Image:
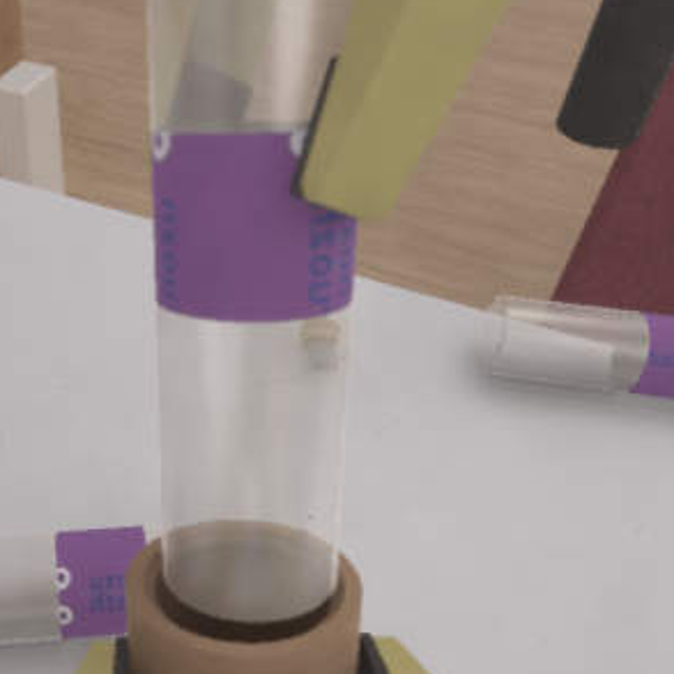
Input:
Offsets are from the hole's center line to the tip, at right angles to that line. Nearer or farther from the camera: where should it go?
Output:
nearer

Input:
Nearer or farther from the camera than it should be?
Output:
farther

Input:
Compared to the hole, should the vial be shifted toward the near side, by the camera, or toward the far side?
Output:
Toward the near side, 1.0 mm.

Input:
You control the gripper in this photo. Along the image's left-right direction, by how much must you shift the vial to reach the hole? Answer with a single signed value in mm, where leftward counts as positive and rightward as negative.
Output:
+1.1 mm
